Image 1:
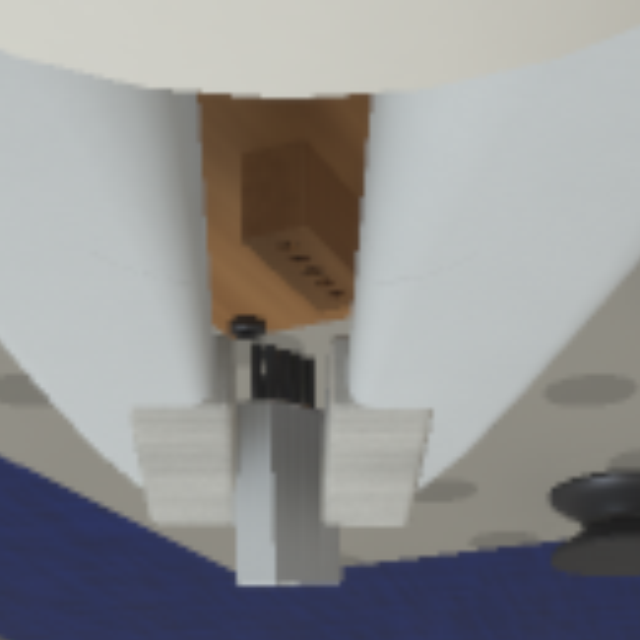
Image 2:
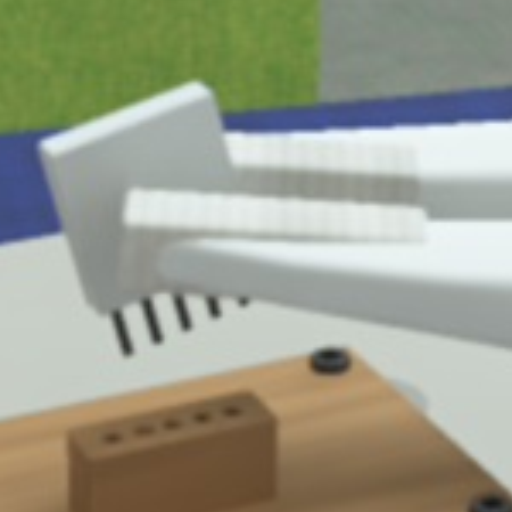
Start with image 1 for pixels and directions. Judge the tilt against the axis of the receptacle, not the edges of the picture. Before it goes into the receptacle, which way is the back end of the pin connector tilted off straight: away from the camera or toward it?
The back end is tilted 14° away from the camera.

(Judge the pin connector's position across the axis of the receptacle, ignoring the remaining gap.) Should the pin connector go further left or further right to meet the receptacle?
right

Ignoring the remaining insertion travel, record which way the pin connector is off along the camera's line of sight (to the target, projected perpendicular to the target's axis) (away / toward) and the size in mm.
Toward, 1.6 mm

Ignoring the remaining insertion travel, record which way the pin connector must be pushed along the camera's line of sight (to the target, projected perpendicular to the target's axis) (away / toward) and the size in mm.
Away, 1.6 mm
